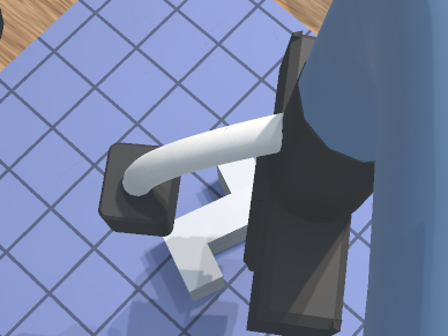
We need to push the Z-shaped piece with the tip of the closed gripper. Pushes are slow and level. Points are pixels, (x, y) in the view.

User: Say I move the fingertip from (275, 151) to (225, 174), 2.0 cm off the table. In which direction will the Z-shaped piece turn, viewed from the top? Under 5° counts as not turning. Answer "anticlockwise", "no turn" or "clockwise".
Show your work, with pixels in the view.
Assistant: In the view, it goes mostly left.
The center of mass is at (220, 225).
The push's line passes above the center of mass.
Pushing left, above the center of mass, turns it counterclockwise.
Answer: anticlockwise
